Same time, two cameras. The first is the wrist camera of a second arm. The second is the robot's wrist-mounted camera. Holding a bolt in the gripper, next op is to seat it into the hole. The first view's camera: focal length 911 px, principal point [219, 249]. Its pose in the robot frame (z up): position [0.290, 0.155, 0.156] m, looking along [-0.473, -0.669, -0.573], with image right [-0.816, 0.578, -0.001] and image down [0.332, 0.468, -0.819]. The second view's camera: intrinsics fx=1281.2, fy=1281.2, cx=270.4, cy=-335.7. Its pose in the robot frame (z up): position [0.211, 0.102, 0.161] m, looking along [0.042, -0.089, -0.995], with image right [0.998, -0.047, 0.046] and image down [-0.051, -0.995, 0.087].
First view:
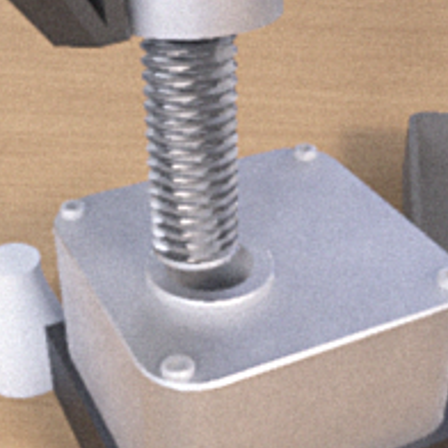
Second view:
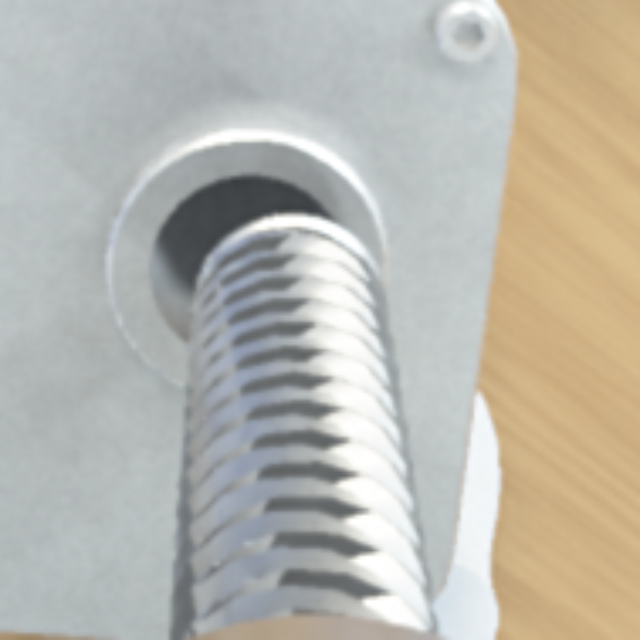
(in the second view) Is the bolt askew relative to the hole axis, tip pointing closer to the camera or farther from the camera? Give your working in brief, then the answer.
If it were straight, the bolt would be seen about 31° from end-on
It's seen about 36° from end-on
Its back end leans 36 - 31 = 5° farther from the camera, so its tip points closer to the camera
Answer: closer
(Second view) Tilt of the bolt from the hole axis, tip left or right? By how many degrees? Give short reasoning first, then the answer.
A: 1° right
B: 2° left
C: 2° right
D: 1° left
Tip at [289, 296]
20 mm back along its center line: [297, 492]
If it were straight, that would be at [307, 470]
The difference has a component of 11.6 px left
At about 15.03 px/mm, that's 11.6 / 15.03 = 0.8 mm
Its back end leans asin(0.8 / 20) = 2° that way, so its tip points right
Answer: C
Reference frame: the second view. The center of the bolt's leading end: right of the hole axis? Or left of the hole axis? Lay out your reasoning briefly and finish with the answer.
Tip at [289, 296], hole at [248, 269]
Gap along the axis ≈ 4.6 mm
Pushed straight in, it lands at [285, 265]
Its miss has a component of 37.6 px right
Scale that way ≈ 11.7 px/mm
Offset = 37.6 / 11.7 = 3.2 mm
Answer: right
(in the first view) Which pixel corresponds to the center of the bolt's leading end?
[195, 249]
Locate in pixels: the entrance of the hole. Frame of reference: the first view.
[210, 263]
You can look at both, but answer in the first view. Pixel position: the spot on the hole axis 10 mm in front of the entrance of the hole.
[209, 218]
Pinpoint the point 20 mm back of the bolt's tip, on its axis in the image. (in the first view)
[192, 147]
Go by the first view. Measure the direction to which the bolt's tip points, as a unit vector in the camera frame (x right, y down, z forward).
[0.02, 0.87, 0.50]
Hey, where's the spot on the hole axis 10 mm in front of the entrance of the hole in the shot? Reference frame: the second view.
[252, 341]
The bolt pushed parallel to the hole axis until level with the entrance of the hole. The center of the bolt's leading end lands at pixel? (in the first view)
[196, 270]
